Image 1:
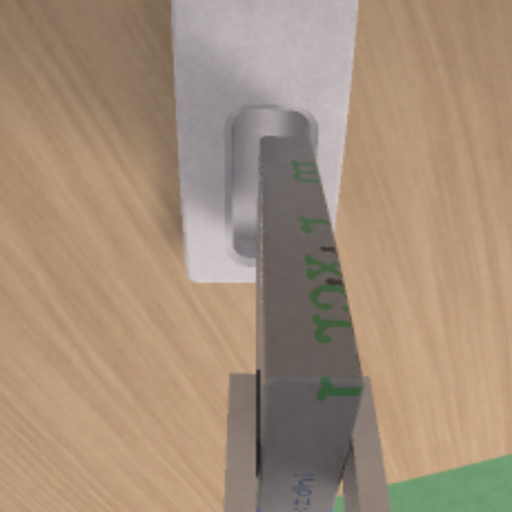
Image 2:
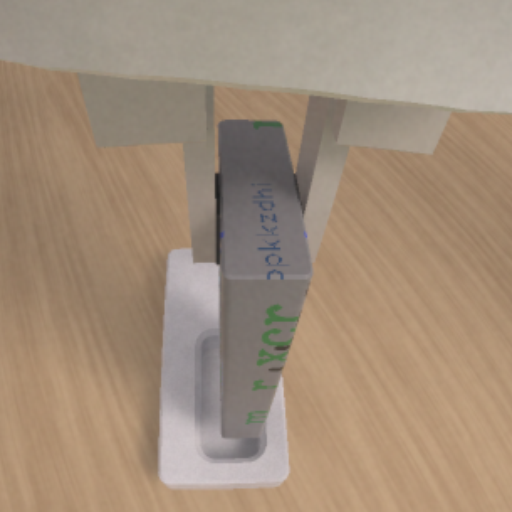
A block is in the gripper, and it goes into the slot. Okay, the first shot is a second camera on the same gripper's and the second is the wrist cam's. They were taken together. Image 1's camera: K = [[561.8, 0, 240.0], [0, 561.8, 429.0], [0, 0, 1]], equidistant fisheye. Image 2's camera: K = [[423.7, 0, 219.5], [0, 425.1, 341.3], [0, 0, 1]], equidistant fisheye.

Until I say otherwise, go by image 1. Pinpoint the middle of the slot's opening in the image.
(269, 191)
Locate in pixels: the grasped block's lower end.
(282, 205)
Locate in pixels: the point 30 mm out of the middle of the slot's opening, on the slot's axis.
(272, 245)
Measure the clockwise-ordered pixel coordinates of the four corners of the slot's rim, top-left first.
(231, 111), (312, 113), (300, 262), (232, 261)
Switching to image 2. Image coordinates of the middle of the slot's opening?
(229, 391)
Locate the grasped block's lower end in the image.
(239, 381)
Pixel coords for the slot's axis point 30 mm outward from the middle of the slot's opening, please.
(231, 356)
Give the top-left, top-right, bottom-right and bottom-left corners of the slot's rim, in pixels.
(200, 333), (254, 332), (262, 456), (200, 457)
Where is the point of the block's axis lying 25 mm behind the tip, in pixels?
(242, 348)
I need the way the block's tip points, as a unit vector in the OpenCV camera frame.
[0.00, 0.47, 0.89]
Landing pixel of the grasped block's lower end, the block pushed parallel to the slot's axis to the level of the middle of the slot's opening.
(238, 390)
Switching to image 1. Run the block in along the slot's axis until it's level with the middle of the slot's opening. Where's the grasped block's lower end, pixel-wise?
(280, 190)
